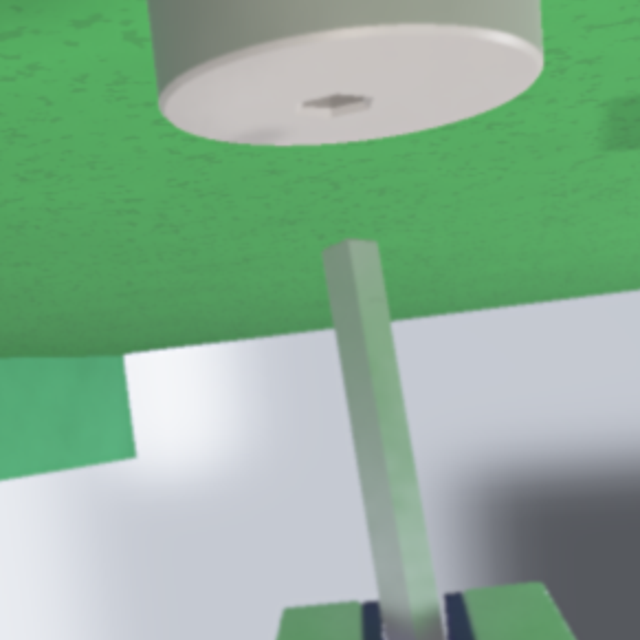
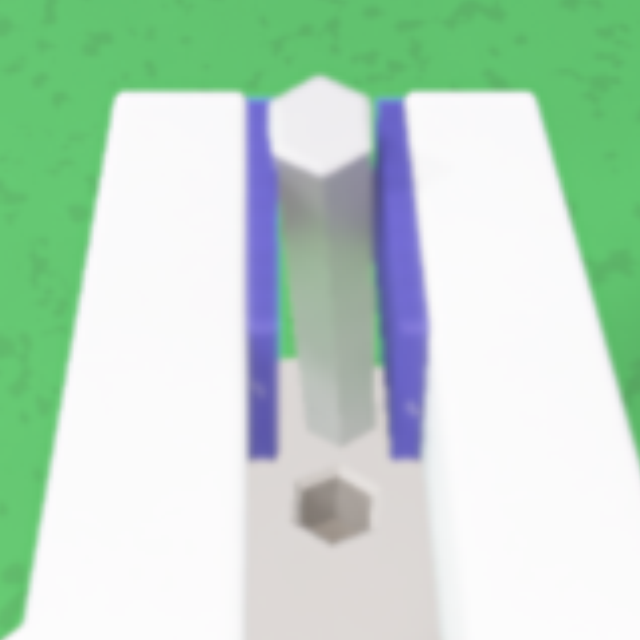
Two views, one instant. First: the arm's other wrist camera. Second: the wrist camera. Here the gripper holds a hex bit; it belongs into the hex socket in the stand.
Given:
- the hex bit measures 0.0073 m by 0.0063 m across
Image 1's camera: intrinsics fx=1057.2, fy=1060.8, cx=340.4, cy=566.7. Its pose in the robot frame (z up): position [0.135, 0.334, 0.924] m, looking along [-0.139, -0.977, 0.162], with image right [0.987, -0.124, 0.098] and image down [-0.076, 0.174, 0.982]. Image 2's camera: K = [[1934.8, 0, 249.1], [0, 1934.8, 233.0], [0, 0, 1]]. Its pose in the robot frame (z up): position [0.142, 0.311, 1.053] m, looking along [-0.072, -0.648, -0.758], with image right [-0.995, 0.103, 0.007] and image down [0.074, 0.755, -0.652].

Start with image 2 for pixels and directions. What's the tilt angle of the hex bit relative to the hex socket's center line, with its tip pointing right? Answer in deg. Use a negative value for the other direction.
3
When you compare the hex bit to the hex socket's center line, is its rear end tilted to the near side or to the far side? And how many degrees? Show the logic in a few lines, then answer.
If it were straight, the hex bit would be seen about 36° from end-on
It's seen about 19° from end-on
Its rear end leans 36 - 19 = 17° to the near side, so its tip points to the far side
Answer: 17° to the near side
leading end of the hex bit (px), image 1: (349, 249)
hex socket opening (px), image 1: (333, 106)
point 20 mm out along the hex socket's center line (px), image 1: (351, 290)
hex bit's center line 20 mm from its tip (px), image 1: (377, 418)
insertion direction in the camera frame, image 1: [-0.10, -0.98, -0.16]
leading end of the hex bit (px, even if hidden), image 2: (340, 411)
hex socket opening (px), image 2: (336, 504)
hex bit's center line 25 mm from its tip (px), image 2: (333, 308)
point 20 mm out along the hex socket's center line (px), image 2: (345, 383)
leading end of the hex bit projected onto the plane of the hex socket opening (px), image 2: (333, 504)
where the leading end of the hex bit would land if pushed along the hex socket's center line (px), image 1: (335, 106)
